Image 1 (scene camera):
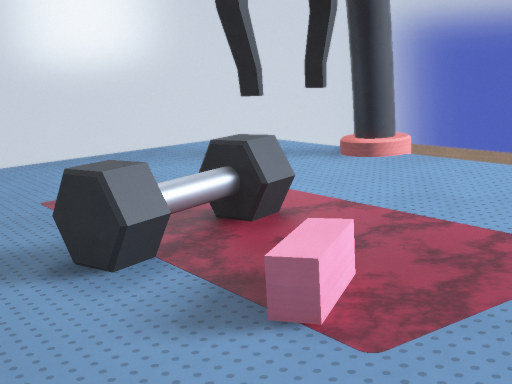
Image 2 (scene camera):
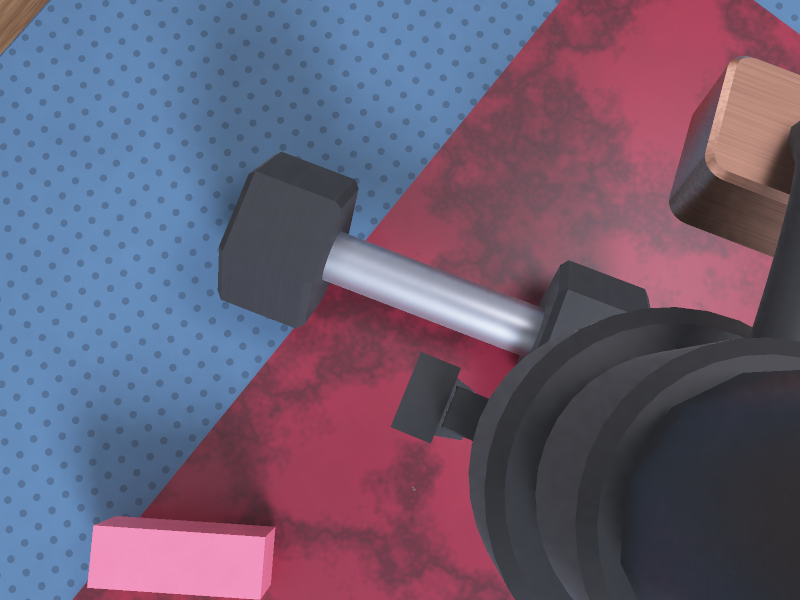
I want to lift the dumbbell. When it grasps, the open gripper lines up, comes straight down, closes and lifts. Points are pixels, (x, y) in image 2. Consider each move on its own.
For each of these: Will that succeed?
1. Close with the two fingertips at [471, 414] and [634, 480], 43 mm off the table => No
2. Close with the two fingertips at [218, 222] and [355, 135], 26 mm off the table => No
